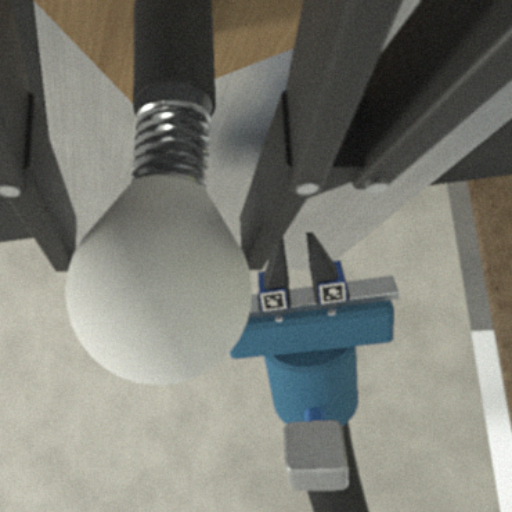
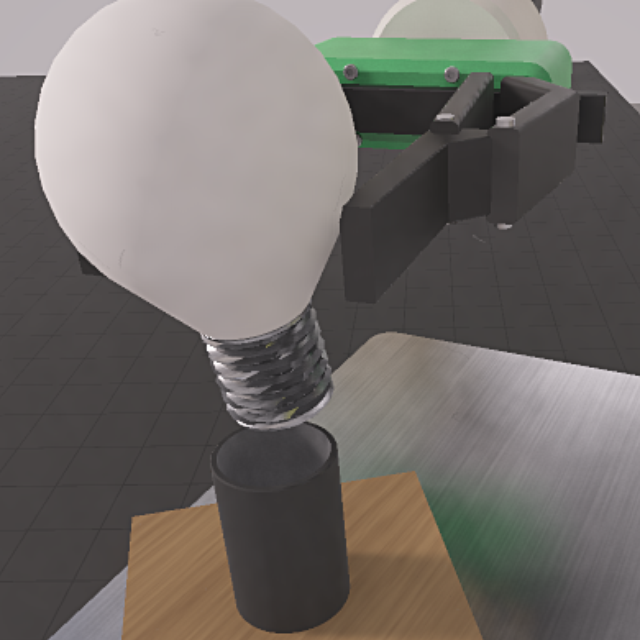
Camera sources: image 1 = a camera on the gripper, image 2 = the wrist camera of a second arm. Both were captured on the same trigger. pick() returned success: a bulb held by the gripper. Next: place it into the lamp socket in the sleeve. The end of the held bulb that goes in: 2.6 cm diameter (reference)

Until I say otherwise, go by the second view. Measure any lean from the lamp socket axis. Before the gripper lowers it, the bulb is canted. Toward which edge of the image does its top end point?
Left

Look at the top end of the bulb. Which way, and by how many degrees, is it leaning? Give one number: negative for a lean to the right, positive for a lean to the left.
+9°

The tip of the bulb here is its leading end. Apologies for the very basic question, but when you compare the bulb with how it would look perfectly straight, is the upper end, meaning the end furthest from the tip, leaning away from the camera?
No

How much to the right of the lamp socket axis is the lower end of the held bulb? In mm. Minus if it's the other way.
3.6

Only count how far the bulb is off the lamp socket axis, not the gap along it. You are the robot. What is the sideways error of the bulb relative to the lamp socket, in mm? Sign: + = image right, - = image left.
+3.6 mm

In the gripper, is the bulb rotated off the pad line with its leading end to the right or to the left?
Right

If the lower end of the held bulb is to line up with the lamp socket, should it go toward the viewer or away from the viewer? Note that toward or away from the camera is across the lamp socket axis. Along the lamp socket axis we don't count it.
Toward
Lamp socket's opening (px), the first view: (174, 108)
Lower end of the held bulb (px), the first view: (174, 117)
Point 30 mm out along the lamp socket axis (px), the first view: (175, 184)
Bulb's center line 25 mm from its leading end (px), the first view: (168, 188)
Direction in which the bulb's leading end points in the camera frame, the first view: [0.09, -0.99, 0.11]
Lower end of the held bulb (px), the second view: (282, 398)
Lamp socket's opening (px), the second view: (274, 452)
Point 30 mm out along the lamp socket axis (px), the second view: (258, 337)
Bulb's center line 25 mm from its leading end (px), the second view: (253, 309)
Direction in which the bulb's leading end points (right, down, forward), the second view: [0.16, 0.79, 0.60]
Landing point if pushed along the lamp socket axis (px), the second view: (287, 432)
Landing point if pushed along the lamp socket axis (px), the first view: (174, 92)
